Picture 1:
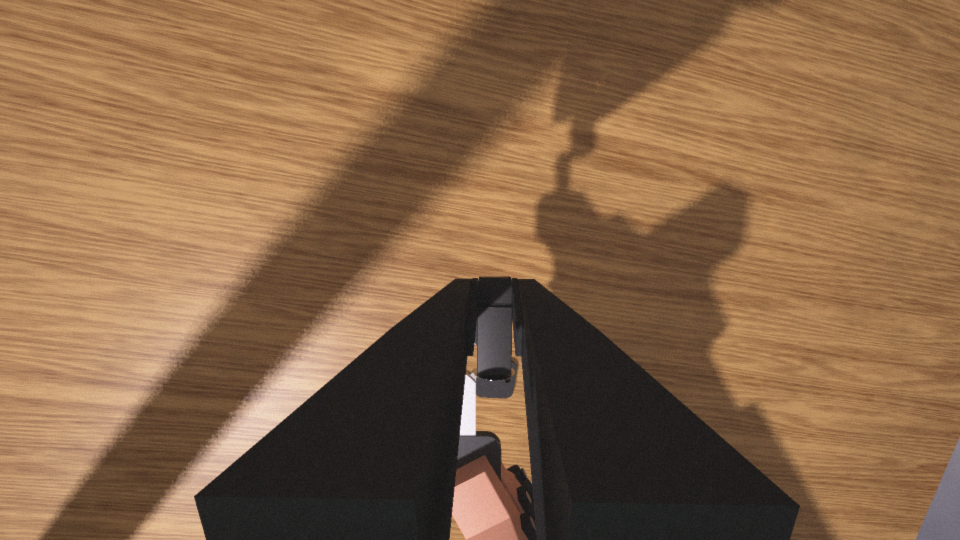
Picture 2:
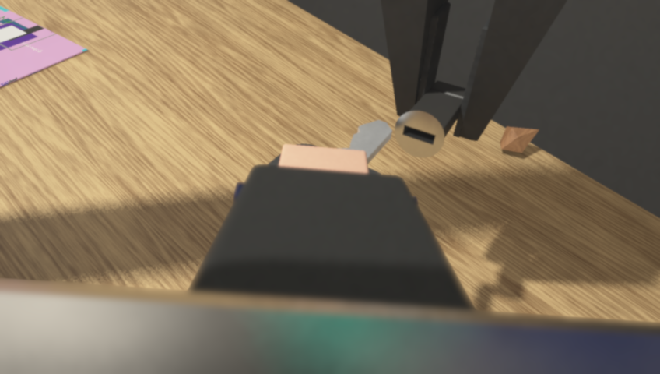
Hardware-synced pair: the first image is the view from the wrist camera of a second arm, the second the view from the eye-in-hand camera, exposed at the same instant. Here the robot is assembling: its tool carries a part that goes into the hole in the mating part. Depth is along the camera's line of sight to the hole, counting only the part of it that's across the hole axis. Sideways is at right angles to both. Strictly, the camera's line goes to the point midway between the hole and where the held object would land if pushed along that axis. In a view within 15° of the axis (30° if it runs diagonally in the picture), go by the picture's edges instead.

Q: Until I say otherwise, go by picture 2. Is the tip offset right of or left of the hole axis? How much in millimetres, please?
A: Left, 9.8 mm

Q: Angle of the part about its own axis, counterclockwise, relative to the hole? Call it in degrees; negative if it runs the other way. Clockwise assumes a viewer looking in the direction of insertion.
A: -2

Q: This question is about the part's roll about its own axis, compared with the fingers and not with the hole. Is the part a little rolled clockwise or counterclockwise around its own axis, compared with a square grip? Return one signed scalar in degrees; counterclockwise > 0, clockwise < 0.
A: 0
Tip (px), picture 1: (463, 373)
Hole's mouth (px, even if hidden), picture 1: (494, 371)
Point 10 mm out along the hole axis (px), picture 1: (494, 398)
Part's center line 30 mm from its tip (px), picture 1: (463, 451)
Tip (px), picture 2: (381, 125)
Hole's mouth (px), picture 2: (418, 134)
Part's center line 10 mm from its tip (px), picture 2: (367, 140)
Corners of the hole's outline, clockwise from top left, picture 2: (404, 124), (435, 135), (433, 144), (402, 134)
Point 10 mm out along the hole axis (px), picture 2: (405, 151)
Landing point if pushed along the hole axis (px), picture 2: (383, 123)
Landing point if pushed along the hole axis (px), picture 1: (463, 371)
